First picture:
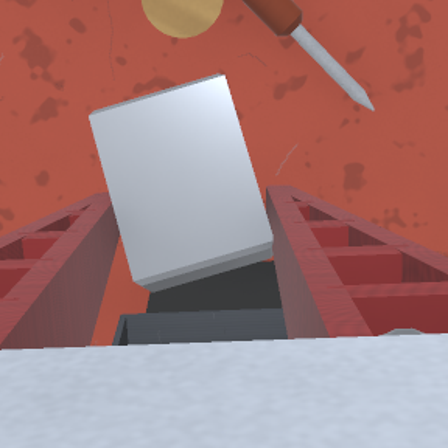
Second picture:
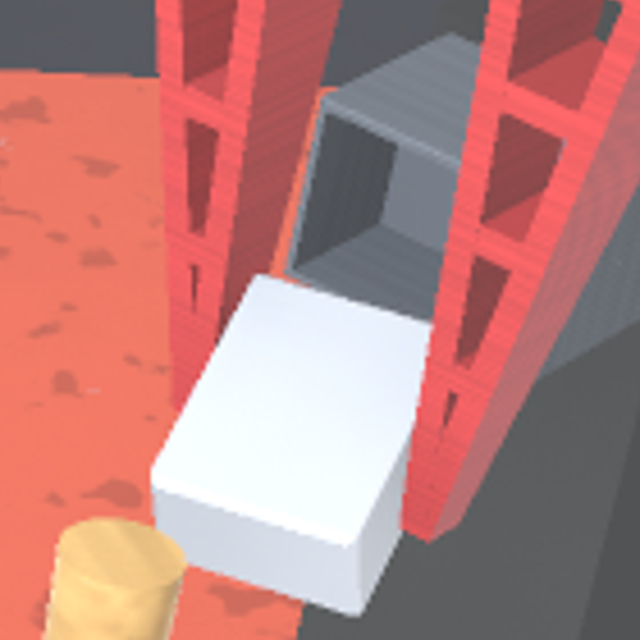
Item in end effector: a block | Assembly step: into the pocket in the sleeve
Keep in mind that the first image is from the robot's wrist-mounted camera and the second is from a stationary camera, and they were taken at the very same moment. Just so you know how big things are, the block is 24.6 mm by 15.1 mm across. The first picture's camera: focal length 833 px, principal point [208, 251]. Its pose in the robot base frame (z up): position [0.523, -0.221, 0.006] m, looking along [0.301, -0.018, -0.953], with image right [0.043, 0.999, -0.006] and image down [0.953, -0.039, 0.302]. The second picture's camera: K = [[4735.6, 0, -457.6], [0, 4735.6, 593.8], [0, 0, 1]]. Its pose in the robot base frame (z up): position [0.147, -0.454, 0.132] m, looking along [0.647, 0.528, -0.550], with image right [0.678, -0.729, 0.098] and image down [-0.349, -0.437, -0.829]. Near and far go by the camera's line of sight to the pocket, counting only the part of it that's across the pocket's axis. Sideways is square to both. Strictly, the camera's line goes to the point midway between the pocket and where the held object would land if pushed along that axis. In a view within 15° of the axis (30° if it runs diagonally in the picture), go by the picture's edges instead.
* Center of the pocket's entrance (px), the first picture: [210, 335]
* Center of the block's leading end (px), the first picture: [208, 271]
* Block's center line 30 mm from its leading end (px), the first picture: [163, 114]
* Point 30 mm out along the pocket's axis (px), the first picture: [202, 160]
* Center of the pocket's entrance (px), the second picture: [418, 243]
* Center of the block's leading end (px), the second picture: [362, 337]
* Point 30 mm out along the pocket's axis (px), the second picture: [266, 325]
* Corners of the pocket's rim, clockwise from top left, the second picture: [326, 110], [550, 215], [510, 377], [292, 270]
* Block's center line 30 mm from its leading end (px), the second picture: [259, 537]
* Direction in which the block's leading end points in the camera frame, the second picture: [0.46, -0.77, 0.45]
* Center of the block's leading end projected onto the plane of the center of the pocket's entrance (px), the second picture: [402, 315]
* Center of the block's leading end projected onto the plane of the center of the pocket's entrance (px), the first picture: [210, 314]
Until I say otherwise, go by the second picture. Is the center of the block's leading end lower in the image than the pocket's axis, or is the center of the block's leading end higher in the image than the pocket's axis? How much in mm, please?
Lower, 6 mm
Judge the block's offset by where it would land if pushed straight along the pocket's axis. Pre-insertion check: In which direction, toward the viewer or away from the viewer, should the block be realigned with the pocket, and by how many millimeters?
Toward the viewer, 7 mm
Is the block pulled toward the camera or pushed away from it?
pushed
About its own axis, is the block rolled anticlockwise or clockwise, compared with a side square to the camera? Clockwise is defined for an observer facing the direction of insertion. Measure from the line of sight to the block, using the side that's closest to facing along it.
Anticlockwise
